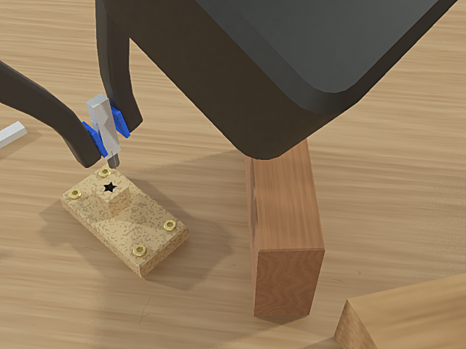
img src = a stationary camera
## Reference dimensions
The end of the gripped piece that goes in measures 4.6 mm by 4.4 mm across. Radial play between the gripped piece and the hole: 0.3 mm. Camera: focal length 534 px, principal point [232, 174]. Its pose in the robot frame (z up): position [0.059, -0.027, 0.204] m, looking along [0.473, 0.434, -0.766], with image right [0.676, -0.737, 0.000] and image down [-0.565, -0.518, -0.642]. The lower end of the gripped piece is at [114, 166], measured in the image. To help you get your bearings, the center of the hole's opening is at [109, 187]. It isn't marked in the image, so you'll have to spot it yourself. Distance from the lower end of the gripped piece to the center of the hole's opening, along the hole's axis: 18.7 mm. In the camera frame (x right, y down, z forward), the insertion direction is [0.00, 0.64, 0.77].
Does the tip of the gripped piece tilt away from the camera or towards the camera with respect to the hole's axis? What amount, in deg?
0 degrees
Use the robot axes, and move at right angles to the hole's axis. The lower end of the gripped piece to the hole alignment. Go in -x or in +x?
-x
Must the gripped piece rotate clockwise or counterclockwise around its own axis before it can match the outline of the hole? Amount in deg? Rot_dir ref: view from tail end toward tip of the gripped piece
Can't tell exactly from this view: somewhere between 15 degrees clockwise and 14 degrees counterclockwise. I'd look again from closer, or from another side.
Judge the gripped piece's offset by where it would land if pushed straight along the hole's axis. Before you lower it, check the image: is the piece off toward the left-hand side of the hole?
No
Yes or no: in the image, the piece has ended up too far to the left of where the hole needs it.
No
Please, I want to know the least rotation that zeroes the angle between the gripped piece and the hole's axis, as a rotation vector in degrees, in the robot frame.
[0, 0, 0]
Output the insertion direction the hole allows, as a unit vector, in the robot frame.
[0.00, 0.00, -1.00]
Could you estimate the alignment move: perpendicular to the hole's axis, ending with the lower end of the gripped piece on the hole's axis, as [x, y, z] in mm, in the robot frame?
[-0.8, 7.3, 0.0]
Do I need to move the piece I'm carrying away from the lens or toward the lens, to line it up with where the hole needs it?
I need to move it away from the lens.
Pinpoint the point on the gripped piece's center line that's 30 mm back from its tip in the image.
[100, 112]
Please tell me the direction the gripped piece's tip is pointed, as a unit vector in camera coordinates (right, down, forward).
[0.00, 0.64, 0.77]
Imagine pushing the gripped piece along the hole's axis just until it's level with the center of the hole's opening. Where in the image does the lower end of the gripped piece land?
[122, 195]
